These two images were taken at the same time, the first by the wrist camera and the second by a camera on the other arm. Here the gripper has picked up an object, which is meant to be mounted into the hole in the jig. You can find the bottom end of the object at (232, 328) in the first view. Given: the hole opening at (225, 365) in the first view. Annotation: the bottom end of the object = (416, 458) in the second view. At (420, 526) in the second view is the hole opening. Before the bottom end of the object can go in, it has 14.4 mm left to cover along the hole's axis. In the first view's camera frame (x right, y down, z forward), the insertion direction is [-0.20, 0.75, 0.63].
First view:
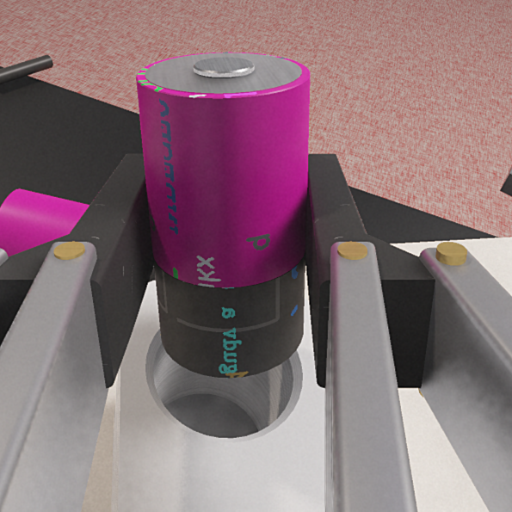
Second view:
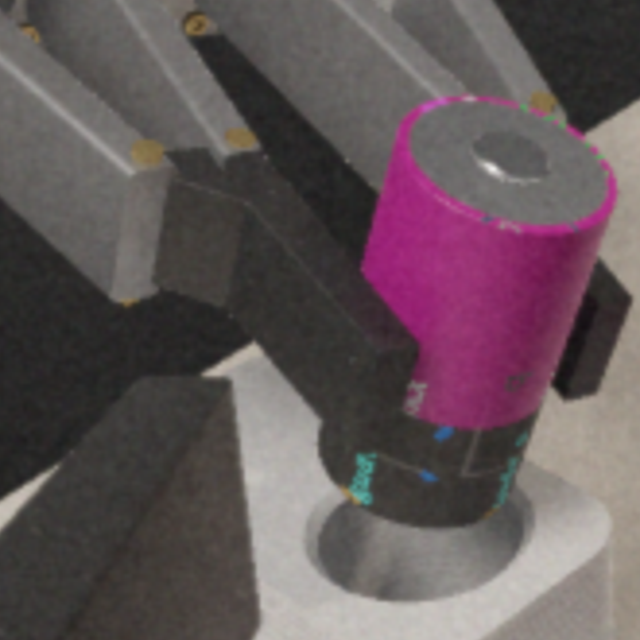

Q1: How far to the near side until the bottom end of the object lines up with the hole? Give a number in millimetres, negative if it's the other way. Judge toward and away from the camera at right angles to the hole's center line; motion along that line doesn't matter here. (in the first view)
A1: +0.3
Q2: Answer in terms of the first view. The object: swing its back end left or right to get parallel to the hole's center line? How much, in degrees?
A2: 13 degrees right
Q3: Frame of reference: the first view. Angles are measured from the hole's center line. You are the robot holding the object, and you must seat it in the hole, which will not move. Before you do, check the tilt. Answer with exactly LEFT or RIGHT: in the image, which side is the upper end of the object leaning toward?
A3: LEFT
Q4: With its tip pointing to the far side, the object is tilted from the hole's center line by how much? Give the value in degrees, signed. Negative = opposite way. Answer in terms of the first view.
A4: -13
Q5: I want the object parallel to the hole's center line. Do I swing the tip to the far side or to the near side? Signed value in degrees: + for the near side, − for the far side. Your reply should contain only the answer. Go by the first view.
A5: -13
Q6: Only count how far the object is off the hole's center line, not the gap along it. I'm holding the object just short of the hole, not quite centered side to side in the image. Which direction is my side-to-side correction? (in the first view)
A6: Rightward.
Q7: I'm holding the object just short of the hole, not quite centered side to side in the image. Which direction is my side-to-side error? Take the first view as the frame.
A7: Leftward.
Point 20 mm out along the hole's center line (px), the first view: (239, 315)
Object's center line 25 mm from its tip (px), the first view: (229, 235)
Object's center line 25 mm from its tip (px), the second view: (452, 346)
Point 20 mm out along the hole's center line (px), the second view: (409, 432)
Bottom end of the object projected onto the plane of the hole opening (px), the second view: (424, 526)
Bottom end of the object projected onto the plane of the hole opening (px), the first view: (223, 364)
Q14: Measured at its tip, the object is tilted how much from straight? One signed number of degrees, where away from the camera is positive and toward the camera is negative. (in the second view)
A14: +8°
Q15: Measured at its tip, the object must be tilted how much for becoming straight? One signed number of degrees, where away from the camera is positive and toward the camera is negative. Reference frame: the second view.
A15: -8°
